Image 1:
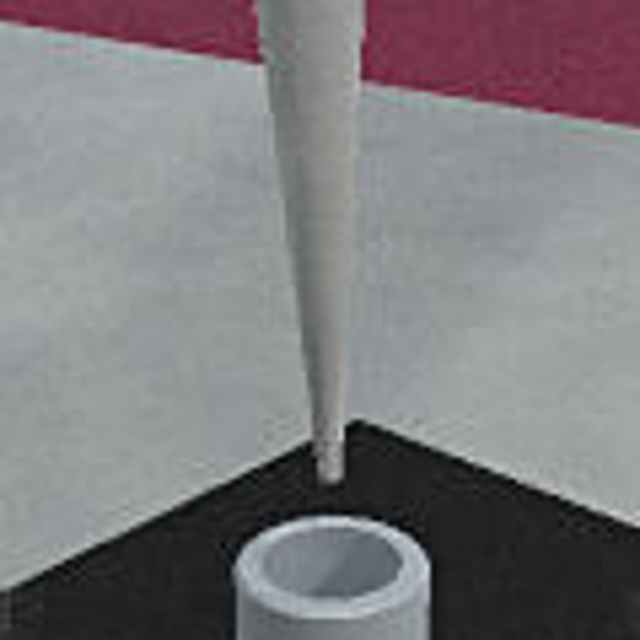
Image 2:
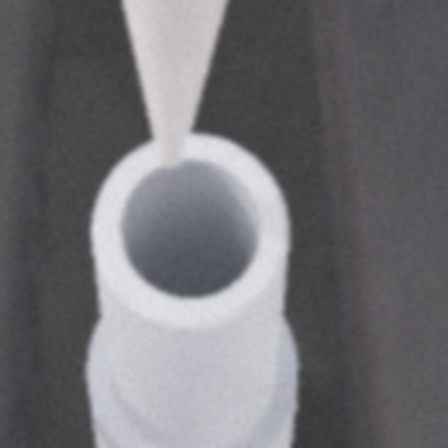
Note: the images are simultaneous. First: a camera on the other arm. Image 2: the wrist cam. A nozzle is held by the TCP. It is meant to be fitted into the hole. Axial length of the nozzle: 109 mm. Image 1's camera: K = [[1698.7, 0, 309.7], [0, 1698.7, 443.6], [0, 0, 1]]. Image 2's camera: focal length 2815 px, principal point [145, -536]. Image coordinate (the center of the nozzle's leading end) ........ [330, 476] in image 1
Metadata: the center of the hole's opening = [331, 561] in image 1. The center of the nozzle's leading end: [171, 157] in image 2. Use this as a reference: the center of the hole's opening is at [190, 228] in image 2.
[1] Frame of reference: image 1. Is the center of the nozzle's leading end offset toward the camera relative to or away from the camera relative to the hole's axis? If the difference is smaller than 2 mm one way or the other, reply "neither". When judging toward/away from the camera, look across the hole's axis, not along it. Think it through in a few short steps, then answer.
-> Image 1: tip at [330, 476], hole at [331, 561]
Image 2: tip at [171, 157], hole at [190, 228]
Let g be the gap along the axis, d the offset away from image 1's camera, and s the offset to the right in image 1
s ≈ 0.0 mm
In image 1 it looks 6.5 mm out along the axis: 0.86 g + 0.51 d = 6.5
In image 2 it looks 5.4 mm out along the axis: 0.28 g - 0.85 d - 0.44 s = 5.4
Solving: g = 9.5 mm, d = -3.2 mm
Final answer: Toward
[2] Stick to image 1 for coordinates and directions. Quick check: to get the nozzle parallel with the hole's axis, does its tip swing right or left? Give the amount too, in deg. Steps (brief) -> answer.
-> Tip at [330, 476]
30 mm back along its center line: [313, 90]
If it were straight, that would be at [323, 89]
The difference has a component of 10.0 px left
At about 14.61 px/mm, that's 10.0 / 14.61 = 0.7 mm
Its top leans asin(0.7 / 30) = 1° that way, so its tip points right
Final answer: 1° left
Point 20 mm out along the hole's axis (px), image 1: [327, 333]
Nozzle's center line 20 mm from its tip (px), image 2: [173, 65]
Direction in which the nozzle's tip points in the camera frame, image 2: [0.00, 0.54, 0.84]
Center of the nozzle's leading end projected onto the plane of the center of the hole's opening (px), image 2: [172, 193]
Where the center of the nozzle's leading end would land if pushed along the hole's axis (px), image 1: [332, 582]
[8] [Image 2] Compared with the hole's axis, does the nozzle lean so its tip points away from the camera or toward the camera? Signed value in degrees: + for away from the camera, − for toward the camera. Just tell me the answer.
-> -1
